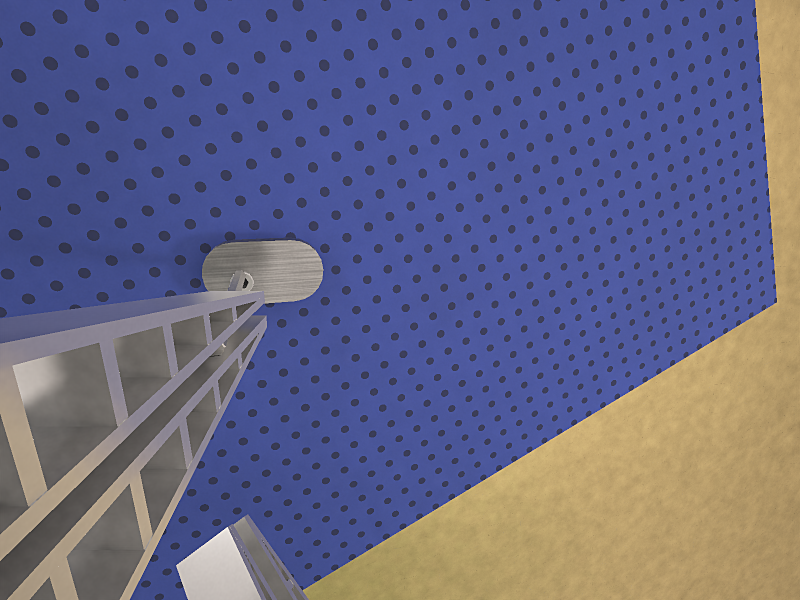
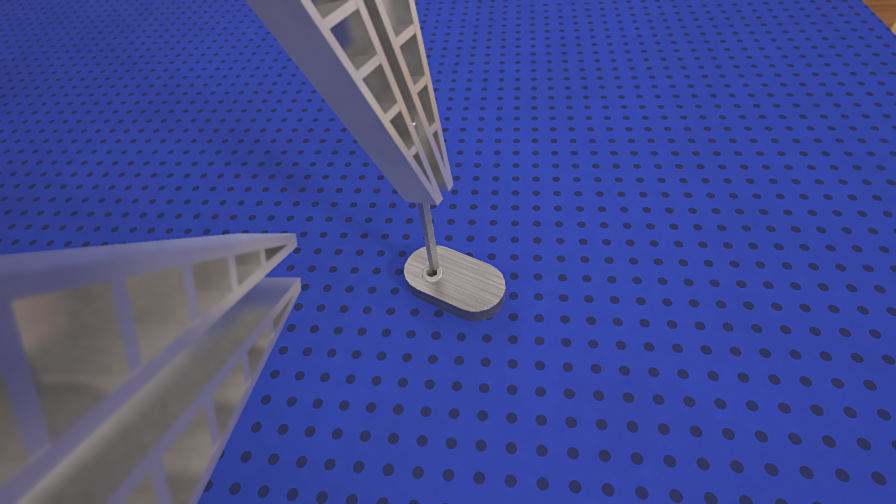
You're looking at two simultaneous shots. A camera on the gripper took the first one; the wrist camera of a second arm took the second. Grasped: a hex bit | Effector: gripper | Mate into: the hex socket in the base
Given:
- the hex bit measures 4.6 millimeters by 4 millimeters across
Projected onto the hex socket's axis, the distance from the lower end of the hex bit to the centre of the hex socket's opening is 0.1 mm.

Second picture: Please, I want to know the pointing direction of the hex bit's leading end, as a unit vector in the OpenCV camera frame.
[0.08, 0.62, 0.78]
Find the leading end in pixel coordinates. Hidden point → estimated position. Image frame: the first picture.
(239, 275)
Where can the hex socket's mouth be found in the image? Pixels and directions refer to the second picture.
(431, 272)
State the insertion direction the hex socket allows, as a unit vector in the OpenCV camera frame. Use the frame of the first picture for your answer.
[-0.28, -0.27, 0.92]
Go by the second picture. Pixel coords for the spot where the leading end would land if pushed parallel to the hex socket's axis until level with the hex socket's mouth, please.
(434, 266)
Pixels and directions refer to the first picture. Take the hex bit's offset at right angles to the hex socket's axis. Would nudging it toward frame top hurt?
Yes
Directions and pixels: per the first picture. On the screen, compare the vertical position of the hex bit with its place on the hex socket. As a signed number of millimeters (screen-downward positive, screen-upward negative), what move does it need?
+3.1 mm
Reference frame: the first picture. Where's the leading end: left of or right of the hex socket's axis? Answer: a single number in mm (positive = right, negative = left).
-0.5
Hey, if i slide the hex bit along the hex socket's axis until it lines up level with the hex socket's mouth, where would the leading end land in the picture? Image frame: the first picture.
(239, 275)
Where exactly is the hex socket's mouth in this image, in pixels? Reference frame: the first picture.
(241, 282)
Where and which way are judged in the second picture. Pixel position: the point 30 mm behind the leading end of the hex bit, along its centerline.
(426, 220)
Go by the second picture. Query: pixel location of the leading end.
(434, 266)
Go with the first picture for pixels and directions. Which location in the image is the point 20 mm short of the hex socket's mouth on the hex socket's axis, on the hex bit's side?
(237, 296)
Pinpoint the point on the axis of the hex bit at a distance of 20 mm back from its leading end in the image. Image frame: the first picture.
(235, 287)
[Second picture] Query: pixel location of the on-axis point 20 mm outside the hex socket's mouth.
(426, 242)
